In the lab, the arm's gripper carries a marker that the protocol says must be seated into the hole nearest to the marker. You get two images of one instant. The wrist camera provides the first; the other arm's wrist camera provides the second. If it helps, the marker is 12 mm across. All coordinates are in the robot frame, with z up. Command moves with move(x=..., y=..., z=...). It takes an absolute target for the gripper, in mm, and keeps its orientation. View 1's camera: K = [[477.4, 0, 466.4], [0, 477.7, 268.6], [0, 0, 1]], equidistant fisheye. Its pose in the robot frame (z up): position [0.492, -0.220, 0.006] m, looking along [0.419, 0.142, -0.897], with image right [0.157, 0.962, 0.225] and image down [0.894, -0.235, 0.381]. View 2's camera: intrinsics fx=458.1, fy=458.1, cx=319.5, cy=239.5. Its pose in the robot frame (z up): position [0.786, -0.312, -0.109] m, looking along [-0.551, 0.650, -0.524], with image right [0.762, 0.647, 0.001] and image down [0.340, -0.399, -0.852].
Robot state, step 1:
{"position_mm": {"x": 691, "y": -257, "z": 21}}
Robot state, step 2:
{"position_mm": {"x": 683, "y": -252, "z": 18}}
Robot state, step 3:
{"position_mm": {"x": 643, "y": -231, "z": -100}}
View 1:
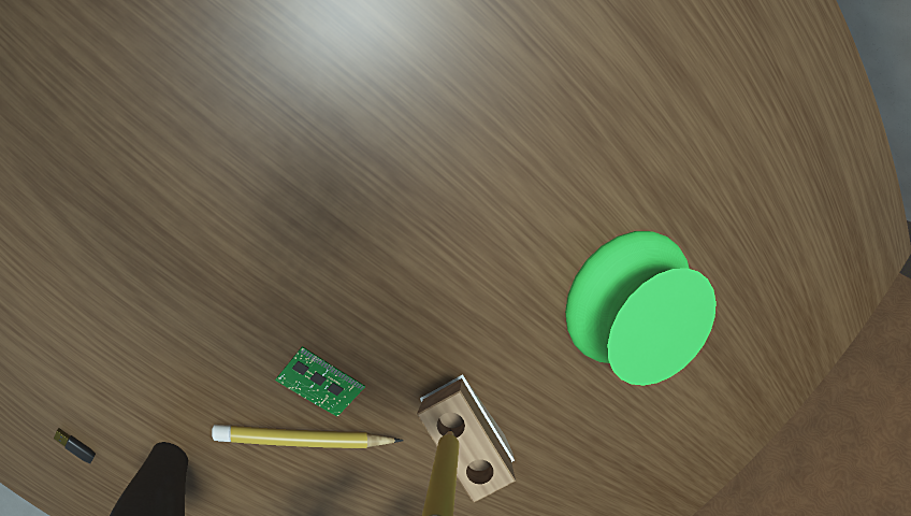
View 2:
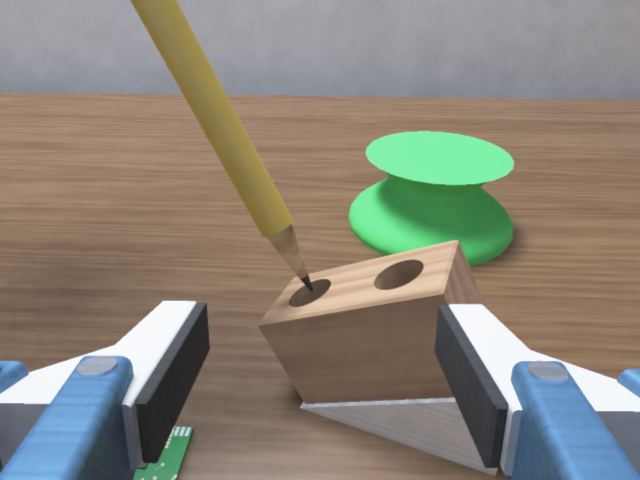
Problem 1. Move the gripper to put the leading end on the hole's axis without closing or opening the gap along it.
move(x=641, y=-230, z=-101)

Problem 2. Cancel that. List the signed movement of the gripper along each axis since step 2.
{"x": -40, "y": 21, "z": -118}

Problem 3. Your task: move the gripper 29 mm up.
move(x=643, y=-231, z=-71)
